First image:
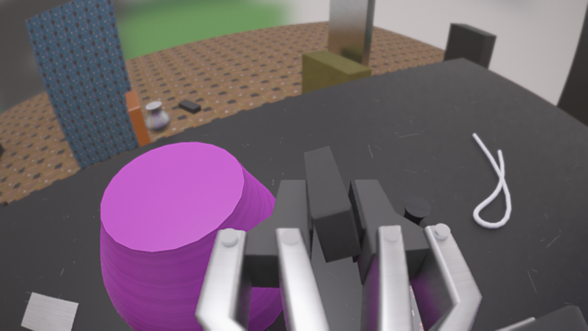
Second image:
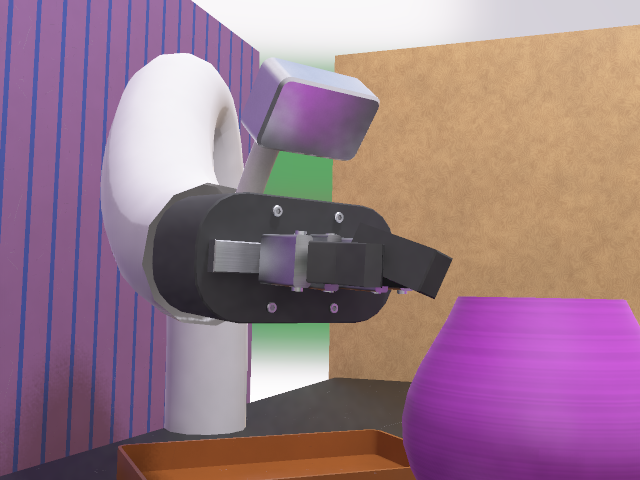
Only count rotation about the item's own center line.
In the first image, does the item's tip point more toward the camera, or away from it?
Away

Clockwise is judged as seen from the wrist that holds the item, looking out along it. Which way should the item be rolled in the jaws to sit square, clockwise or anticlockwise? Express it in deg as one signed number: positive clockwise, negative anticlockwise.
17
